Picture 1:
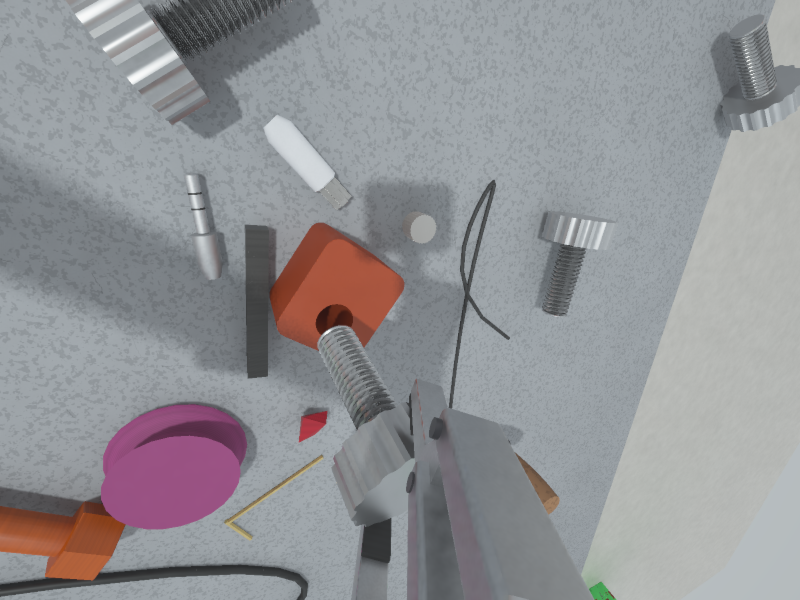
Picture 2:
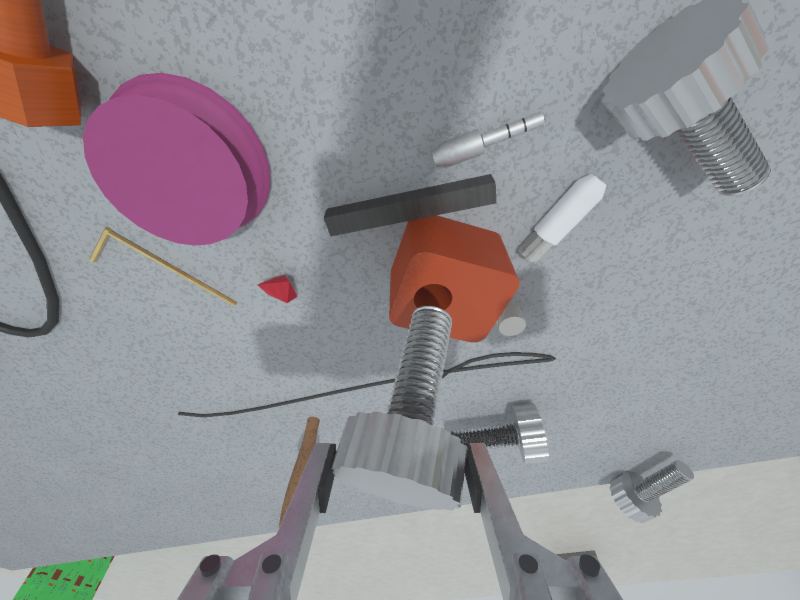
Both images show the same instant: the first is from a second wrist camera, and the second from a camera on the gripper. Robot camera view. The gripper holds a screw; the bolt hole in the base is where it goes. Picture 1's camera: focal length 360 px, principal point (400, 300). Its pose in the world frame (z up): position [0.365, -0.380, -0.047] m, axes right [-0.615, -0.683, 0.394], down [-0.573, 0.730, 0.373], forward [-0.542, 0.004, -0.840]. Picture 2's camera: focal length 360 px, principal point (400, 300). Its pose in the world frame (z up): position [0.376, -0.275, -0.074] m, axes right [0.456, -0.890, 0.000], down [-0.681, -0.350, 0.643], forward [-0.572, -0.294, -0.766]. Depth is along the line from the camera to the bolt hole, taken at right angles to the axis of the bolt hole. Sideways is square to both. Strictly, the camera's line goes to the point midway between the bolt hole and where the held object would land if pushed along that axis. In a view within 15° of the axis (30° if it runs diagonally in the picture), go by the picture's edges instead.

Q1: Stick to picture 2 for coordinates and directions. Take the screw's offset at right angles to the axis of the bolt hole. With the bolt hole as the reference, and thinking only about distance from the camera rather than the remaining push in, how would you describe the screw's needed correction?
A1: Further from the camera
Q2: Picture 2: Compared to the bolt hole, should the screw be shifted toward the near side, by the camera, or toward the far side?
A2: Toward the far side, 3.8 mm.
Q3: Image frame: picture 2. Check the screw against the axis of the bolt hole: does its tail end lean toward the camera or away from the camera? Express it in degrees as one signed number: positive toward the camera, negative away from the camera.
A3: -10
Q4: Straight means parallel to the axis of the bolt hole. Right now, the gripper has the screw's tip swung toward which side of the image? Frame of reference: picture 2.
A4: Right
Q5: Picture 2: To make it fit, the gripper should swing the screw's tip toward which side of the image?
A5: Left
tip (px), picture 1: (335, 339)
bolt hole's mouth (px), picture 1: (334, 321)
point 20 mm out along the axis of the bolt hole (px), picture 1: (344, 338)
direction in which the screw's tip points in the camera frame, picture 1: [-0.47, -0.60, 0.64]
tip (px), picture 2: (432, 317)
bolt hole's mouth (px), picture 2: (432, 299)
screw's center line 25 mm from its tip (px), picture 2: (422, 362)
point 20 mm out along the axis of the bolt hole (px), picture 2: (435, 325)
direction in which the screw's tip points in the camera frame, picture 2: [0.23, -0.77, 0.60]
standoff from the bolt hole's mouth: 18.2 mm
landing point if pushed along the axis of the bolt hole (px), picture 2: (430, 293)
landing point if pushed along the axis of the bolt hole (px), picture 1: (327, 323)
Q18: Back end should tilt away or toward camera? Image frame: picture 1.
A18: toward
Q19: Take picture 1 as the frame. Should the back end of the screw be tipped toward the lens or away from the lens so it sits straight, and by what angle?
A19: Toward the lens, 18°
